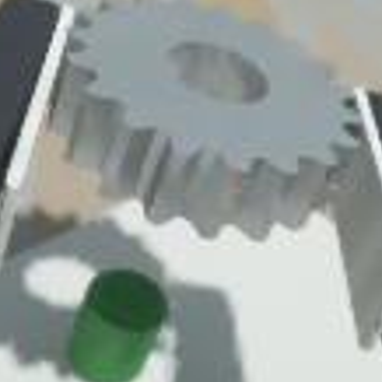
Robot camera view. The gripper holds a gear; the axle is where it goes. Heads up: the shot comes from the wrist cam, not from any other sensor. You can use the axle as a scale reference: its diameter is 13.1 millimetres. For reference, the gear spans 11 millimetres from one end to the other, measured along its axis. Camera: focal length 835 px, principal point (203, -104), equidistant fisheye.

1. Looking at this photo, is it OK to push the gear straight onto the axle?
Yes. It's lined up and straight, so guide it straight on.
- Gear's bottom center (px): (192, 136)
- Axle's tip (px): (131, 291)
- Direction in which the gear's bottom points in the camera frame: [-0.31, 0.90, 0.31]
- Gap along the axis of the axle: 31.0 mm
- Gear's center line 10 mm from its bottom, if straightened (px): (216, 74)
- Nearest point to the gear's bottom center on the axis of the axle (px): (193, 136)
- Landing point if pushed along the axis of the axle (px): (130, 291)
